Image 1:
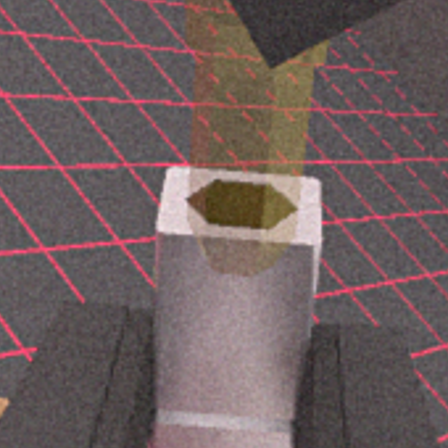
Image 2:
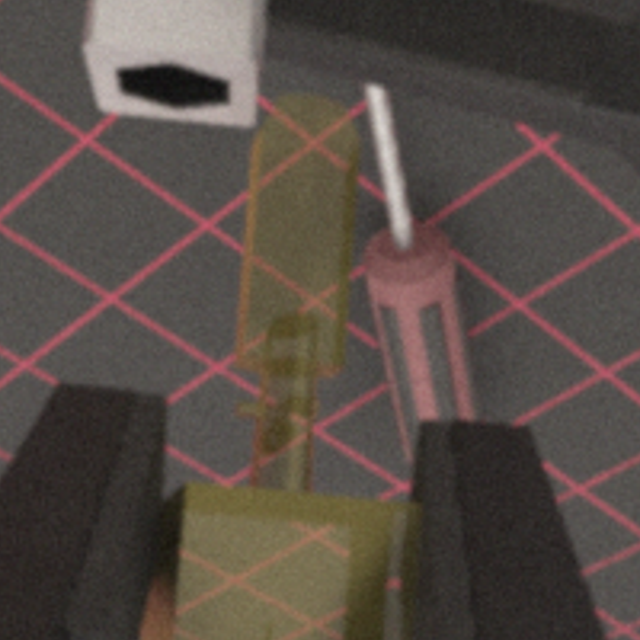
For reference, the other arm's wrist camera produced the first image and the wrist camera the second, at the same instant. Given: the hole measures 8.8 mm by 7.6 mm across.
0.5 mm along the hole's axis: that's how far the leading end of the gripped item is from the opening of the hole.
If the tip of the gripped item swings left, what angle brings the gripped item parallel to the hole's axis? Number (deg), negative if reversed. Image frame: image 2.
-1
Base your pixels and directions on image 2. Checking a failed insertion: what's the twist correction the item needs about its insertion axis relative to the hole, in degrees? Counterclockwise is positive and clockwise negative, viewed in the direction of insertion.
9°
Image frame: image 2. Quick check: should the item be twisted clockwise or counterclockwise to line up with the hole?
counterclockwise
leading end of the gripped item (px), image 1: (238, 258)
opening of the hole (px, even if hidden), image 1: (241, 203)
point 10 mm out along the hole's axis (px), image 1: (250, 89)
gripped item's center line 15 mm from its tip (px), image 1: (253, 70)
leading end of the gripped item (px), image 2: (308, 106)
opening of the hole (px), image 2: (173, 87)
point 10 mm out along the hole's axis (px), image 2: (159, 220)
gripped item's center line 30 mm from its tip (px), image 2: (276, 518)
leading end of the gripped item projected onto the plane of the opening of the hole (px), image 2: (309, 100)
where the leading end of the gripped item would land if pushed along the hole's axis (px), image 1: (238, 264)
